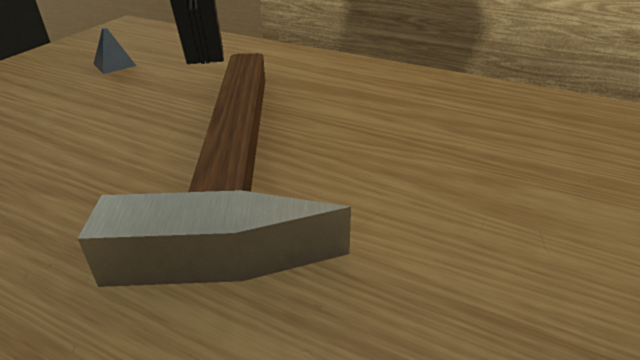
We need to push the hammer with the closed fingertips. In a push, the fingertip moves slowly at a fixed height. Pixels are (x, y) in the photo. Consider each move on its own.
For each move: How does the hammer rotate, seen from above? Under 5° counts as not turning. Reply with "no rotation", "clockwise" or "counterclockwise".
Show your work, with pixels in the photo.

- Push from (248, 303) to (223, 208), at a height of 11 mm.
Center of mass: (206, 220)
Looking along the push, its line passes 10 mm right of the center of mass.
Pushing on the right turns it counterclockwise.
Answer: counterclockwise

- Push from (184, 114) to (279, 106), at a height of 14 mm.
Center of mass: (206, 220)
Looking along the push, its line passes 126 mm left of the center of mass.
Pushing on the left turns it clockwise.
Answer: clockwise
